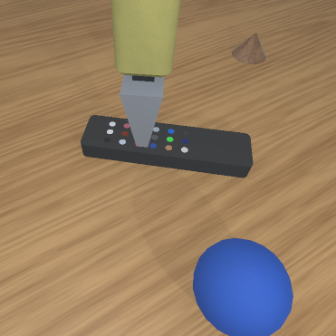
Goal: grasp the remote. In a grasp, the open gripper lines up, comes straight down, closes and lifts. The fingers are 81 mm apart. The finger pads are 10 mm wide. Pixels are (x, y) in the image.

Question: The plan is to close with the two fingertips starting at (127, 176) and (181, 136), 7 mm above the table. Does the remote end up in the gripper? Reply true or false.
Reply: false
